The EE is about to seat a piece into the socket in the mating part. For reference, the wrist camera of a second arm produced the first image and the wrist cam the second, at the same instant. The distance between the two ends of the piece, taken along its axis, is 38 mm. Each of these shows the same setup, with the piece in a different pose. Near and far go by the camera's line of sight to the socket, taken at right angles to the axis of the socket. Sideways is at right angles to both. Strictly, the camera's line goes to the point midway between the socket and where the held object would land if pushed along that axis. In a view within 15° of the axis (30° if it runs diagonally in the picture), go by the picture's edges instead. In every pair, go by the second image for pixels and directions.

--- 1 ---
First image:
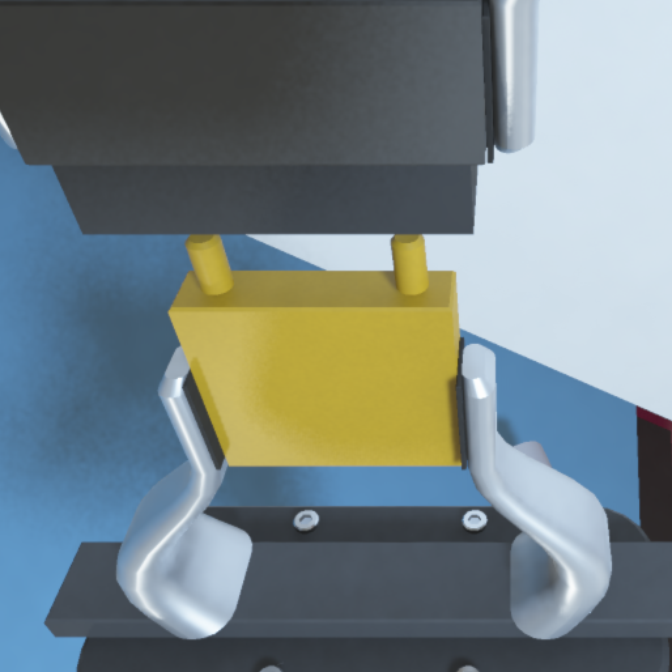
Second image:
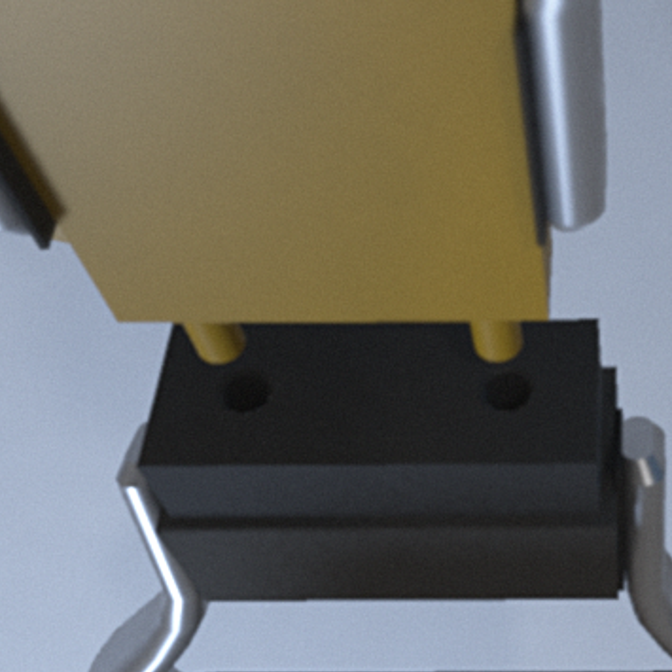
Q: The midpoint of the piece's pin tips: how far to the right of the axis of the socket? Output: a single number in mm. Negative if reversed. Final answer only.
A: 0.0

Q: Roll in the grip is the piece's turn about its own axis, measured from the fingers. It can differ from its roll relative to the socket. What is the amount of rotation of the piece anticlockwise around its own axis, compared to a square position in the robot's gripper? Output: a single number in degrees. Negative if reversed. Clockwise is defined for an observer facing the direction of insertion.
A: 0

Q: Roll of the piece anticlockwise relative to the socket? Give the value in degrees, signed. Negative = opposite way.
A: 0

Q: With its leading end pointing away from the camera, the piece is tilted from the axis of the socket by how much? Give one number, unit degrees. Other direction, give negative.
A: 0

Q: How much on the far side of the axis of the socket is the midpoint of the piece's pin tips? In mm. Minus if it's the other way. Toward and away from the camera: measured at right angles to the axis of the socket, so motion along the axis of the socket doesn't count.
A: 0.0

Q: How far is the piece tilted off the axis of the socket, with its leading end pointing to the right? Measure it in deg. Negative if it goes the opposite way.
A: 0

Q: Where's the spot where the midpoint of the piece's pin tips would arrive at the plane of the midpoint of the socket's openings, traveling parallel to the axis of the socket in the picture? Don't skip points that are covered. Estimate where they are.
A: (375, 389)

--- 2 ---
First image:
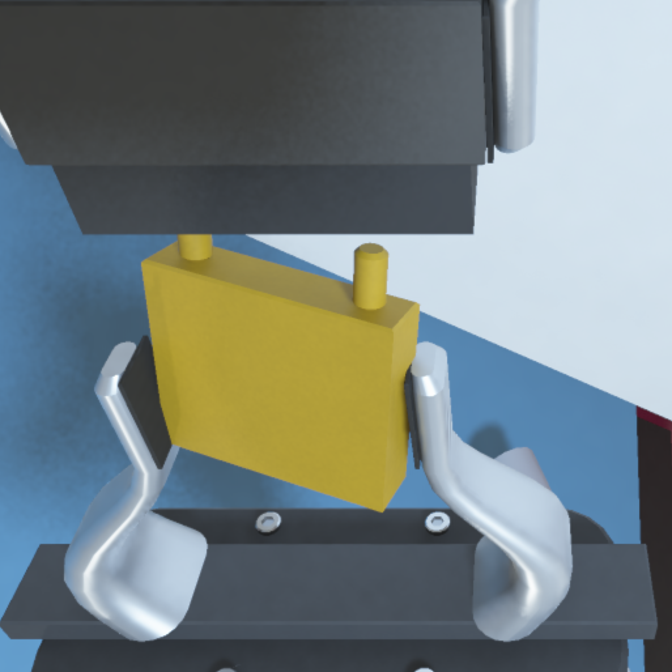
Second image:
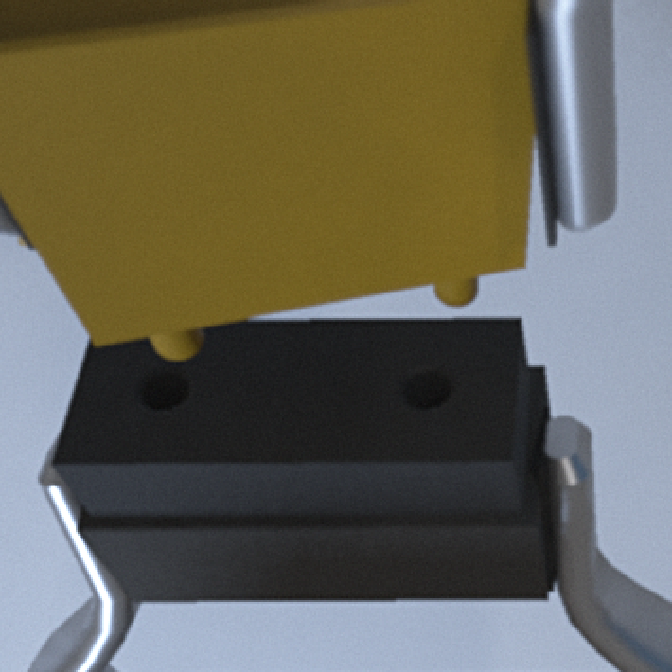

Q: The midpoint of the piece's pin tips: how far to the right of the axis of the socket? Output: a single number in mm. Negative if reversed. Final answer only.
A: 4.6

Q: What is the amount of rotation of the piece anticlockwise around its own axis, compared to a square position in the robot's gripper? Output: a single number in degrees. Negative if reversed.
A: 17

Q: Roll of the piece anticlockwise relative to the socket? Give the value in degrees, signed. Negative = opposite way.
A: 17

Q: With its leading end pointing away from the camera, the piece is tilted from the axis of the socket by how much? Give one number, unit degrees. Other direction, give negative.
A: 12

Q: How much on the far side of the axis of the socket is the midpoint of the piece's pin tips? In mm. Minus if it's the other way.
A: 1.3

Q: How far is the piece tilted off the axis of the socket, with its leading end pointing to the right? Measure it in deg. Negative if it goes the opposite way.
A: -3

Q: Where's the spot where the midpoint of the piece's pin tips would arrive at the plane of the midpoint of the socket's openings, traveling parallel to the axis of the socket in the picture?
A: (338, 361)
